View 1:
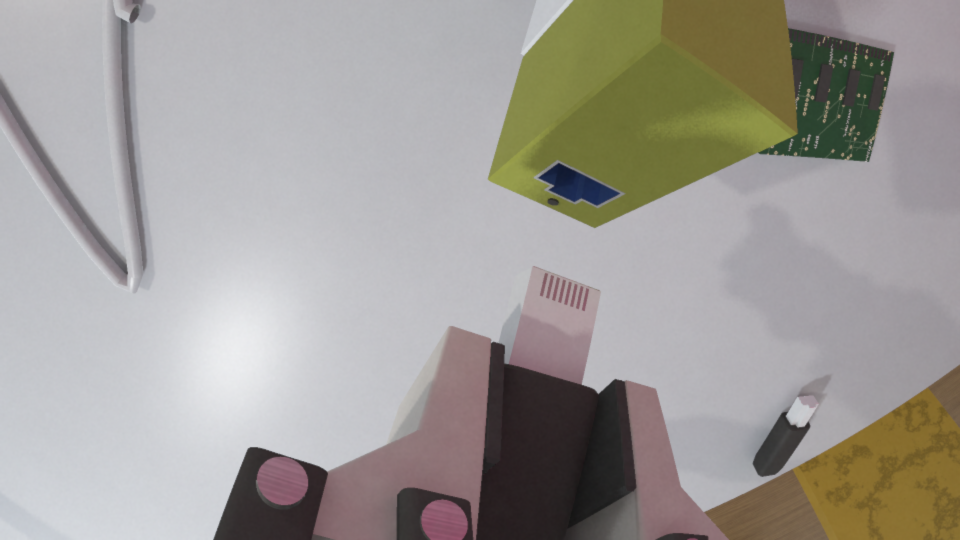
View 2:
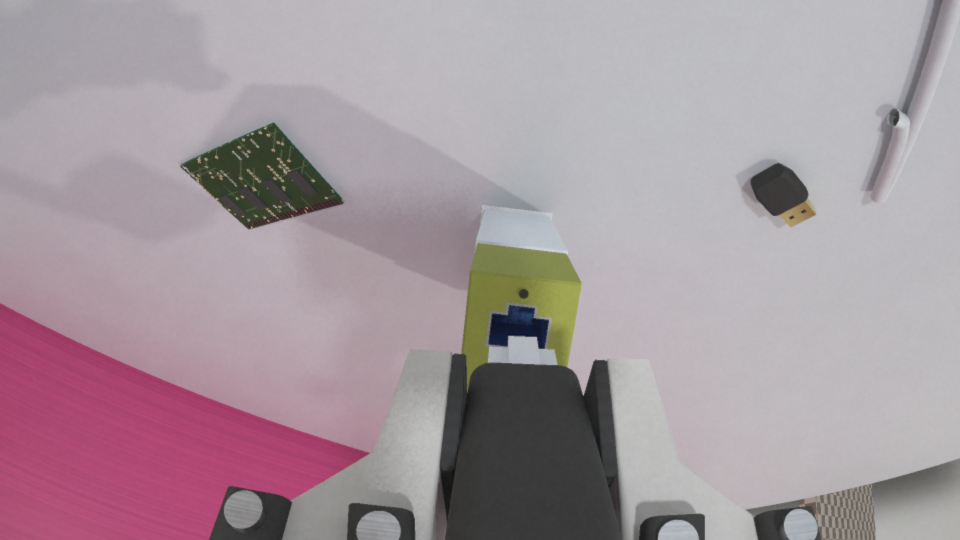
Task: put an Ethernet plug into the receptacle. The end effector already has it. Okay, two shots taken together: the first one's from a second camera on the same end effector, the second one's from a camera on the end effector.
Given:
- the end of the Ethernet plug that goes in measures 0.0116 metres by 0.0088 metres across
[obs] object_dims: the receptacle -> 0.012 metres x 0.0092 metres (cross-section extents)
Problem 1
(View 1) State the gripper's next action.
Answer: Roll the Ethernet plug 4 degrees clockwise, as seen from its rear end. Then slide it straight in.
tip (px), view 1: [558, 282]
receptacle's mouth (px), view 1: [579, 185]
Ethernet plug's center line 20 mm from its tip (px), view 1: [527, 412]
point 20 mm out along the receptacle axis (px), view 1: [554, 301]
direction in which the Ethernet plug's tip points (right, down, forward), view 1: [0.25, -0.92, 0.30]
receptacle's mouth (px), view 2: [518, 332]
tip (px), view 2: [520, 364]
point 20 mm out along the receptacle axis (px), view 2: [520, 371]
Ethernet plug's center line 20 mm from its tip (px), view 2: [523, 419]
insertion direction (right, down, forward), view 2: [0.05, -0.24, 0.97]
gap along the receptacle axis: 0.017 m
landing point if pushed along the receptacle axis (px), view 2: [518, 331]
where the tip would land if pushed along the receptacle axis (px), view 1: [578, 185]

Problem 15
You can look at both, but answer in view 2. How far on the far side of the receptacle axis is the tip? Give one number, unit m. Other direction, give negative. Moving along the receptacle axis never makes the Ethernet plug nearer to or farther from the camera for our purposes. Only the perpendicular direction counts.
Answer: 0.000
